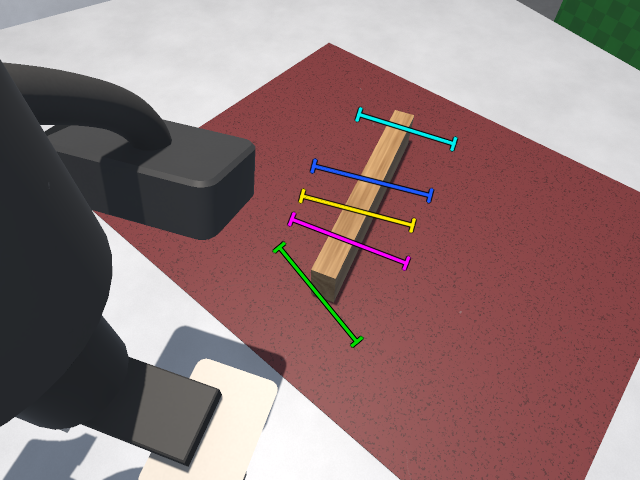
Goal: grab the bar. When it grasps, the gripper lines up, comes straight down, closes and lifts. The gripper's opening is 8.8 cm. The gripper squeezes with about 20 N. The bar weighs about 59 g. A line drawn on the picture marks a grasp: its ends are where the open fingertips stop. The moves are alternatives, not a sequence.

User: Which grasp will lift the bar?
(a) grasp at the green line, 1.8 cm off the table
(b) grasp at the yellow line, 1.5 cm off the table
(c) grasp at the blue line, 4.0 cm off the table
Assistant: (b)
